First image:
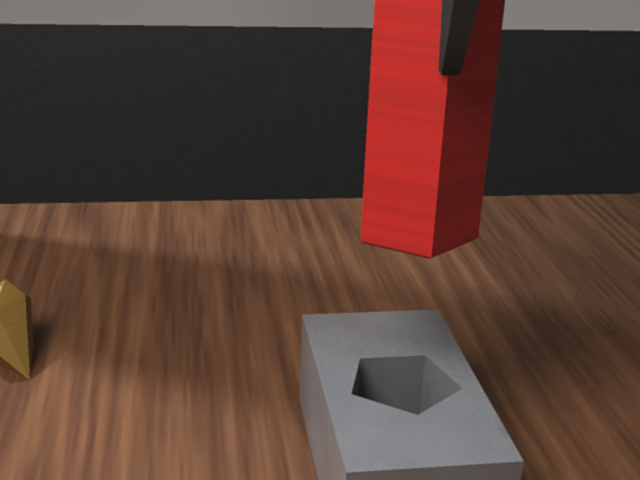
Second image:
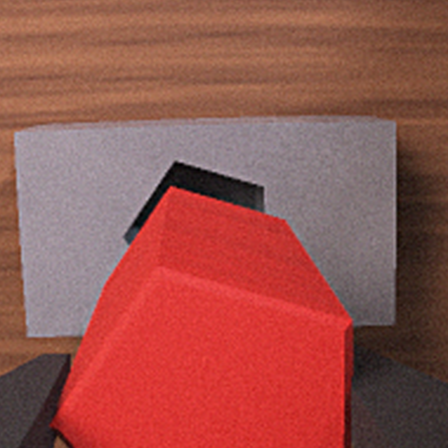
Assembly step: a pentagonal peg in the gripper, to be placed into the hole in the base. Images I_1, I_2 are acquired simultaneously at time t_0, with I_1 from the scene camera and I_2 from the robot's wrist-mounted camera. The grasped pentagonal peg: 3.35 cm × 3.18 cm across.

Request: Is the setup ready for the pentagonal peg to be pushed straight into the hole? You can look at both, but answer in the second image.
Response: Yes. It's lined up and straight, so slide it straight in.
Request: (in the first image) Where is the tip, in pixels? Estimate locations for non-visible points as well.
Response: (414, 234)
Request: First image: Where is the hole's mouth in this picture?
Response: (403, 381)
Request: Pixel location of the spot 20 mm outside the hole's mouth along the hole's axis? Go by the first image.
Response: (408, 322)
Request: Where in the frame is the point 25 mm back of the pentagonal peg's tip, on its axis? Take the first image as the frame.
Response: (422, 149)
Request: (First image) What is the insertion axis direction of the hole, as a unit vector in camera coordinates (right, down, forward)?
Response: [-0.04, 0.92, 0.39]
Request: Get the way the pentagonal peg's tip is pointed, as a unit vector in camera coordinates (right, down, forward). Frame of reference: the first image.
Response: [-0.04, 0.92, 0.39]
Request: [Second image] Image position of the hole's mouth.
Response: (201, 234)
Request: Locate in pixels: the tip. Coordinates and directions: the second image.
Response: (204, 279)
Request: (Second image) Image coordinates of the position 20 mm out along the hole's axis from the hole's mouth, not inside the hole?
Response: (202, 251)
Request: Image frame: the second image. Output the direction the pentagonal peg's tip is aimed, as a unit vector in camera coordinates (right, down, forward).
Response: [-0.06, -0.22, 0.97]
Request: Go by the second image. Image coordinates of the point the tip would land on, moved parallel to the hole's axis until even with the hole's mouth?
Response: (201, 233)
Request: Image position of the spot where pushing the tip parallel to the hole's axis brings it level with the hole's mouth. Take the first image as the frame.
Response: (402, 381)
